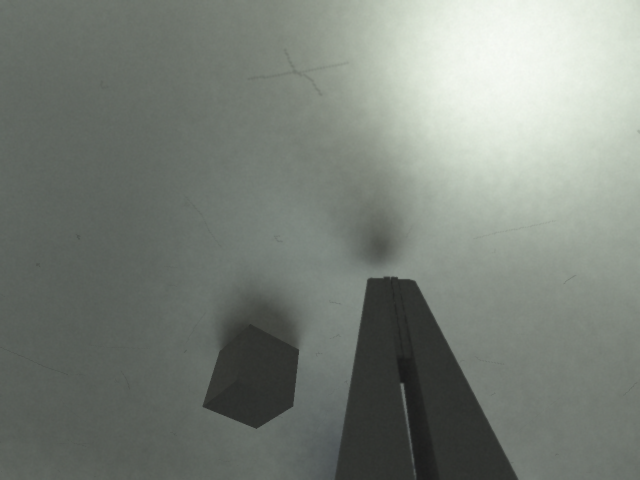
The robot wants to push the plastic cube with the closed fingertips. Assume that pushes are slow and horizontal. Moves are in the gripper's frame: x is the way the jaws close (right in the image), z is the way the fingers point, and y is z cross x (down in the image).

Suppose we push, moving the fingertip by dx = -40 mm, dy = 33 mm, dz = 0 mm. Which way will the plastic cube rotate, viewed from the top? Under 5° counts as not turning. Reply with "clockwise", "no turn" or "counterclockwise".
counterclockwise

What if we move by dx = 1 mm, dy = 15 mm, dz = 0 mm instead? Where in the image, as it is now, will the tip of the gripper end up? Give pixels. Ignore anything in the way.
(385, 325)

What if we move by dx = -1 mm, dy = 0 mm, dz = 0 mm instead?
(385, 289)

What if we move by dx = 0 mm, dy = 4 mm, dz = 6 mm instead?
(384, 284)

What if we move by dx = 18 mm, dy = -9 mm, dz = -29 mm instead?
(508, 370)

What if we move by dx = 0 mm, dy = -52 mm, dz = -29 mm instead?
(469, 156)
